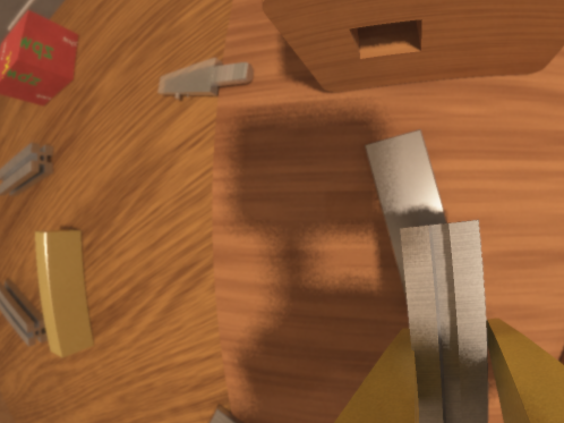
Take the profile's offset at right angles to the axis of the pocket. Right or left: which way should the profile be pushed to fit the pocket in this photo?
It should be pushed to the left.
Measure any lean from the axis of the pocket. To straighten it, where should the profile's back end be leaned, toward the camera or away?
It should be leaned away from the camera.
